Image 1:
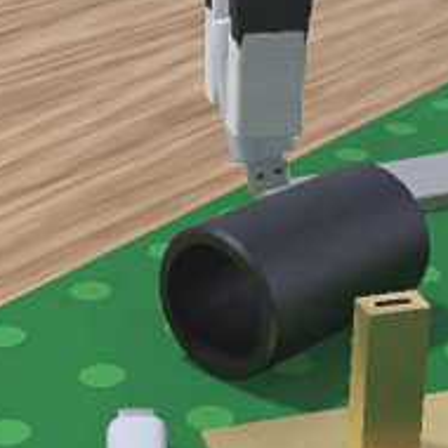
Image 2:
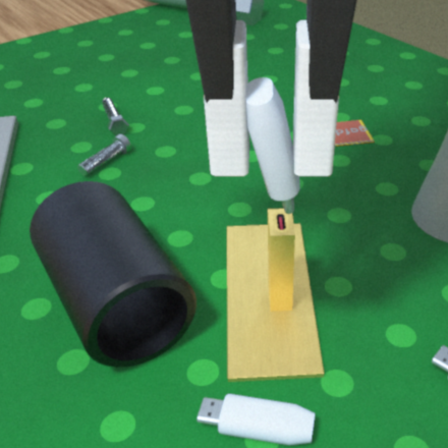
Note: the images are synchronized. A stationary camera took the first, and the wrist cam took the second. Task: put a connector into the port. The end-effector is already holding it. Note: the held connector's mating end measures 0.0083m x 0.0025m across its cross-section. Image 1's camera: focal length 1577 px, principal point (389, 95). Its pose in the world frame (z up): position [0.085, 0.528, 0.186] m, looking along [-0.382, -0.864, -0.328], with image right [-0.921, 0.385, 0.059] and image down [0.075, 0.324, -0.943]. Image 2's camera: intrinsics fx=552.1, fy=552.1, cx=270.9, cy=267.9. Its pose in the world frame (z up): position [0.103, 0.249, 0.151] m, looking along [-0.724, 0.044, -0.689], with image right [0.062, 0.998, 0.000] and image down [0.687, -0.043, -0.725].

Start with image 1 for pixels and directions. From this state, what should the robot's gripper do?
Swing the connector's rear end 14° right and 8° towards the camera, pivoting on its leading end. Roll it 4° counterclockwise, as seen from its rear end. Shift the connector 25.5 mm right and 9.9 mm away from the camera. Then push it straight in.
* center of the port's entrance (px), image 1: (392, 302)
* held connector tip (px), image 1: (271, 189)
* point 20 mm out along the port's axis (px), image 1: (398, 213)
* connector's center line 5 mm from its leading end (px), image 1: (266, 164)
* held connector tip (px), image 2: (289, 202)
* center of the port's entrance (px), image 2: (281, 221)
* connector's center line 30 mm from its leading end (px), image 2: (263, 107)
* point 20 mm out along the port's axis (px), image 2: (281, 169)
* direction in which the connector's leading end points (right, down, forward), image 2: [0.20, 0.56, 0.80]
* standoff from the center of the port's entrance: 28.2 mm
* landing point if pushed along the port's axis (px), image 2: (287, 281)
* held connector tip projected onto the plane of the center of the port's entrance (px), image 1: (266, 319)
